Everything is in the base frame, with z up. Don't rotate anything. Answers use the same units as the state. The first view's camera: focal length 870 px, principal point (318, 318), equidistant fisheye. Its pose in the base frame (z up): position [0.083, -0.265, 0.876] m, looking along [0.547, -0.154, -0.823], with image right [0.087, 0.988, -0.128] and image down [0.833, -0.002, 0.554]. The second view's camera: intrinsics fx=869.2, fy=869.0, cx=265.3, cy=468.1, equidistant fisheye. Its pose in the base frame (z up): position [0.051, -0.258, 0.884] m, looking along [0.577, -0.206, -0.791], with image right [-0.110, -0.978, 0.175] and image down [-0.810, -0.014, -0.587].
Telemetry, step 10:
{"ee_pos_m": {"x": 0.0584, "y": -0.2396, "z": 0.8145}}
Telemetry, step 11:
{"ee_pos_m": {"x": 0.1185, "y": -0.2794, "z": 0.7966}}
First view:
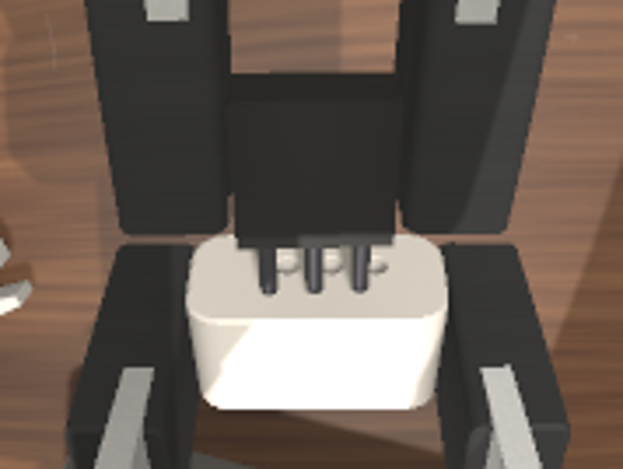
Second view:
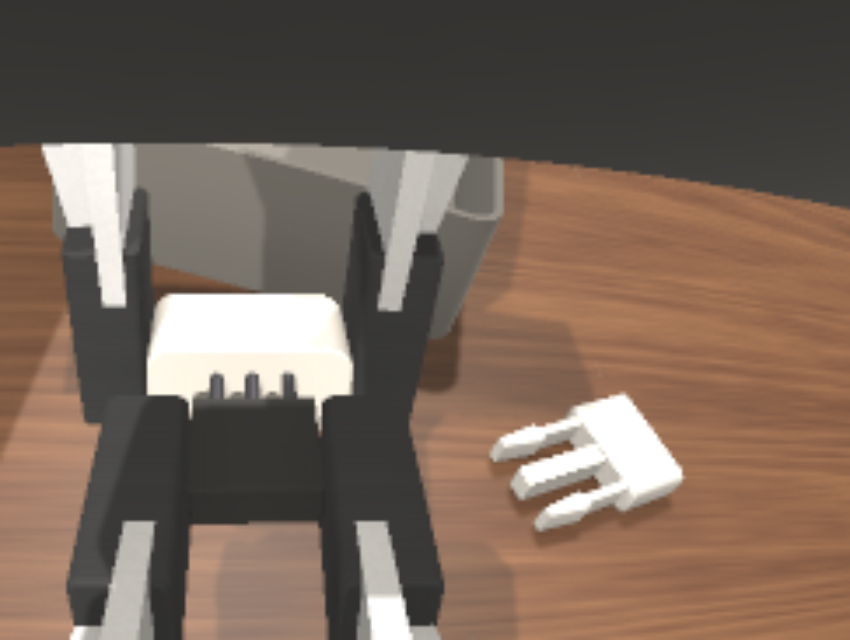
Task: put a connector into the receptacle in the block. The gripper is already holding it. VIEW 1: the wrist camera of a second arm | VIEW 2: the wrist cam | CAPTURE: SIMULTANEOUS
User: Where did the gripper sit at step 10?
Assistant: {"x": 0.0584, "y": -0.2396, "z": 0.8145}
